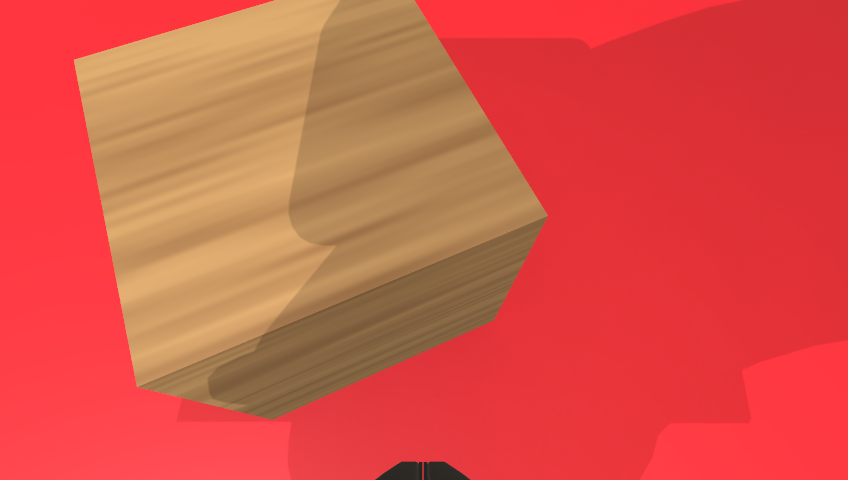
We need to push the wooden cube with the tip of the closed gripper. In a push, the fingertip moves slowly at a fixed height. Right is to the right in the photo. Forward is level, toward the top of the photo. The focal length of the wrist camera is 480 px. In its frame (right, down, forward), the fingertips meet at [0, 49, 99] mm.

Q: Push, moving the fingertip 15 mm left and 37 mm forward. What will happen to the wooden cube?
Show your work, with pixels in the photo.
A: The push goes from [423, 475] to [360, 302].
In the photo, it goes mostly up.
The center of mass is at [326, 216]. Projected to the push's height, it's at [340, 250].
The push's line passes through the center of mass.
Pushing up, through the center of mass, slides it with almost no turn.
Answer: It slides along with almost no turn.
